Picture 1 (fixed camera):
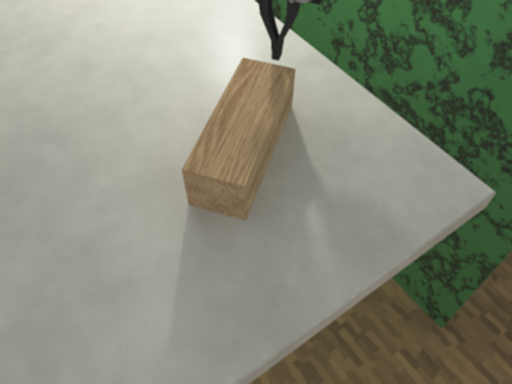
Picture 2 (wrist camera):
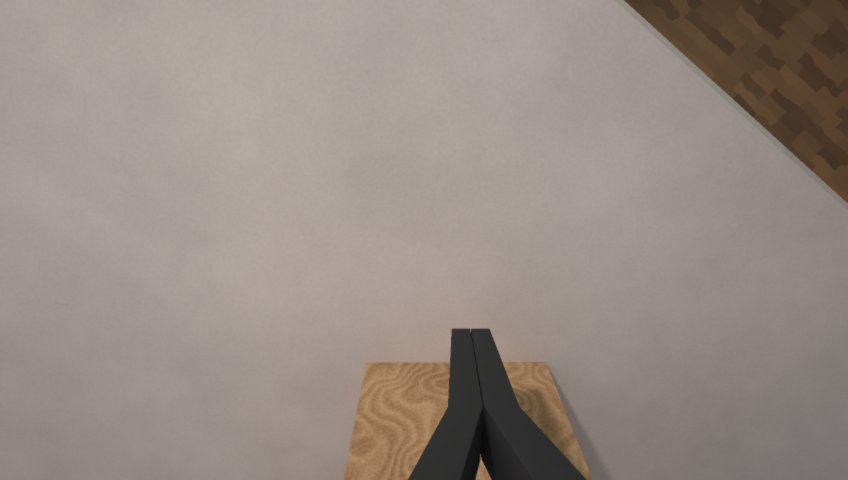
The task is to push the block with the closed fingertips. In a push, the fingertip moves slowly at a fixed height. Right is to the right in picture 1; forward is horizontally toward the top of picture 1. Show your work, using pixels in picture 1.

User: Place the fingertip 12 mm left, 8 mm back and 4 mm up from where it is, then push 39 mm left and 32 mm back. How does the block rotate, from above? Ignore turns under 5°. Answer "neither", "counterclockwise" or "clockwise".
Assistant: Center of mass: (244, 134)
Path: (266, 58) to (231, 76)
Looking along the push, its line passes 64 mm right of the center of mass.
Pushing on the right turns it counterclockwise.
Answer: counterclockwise
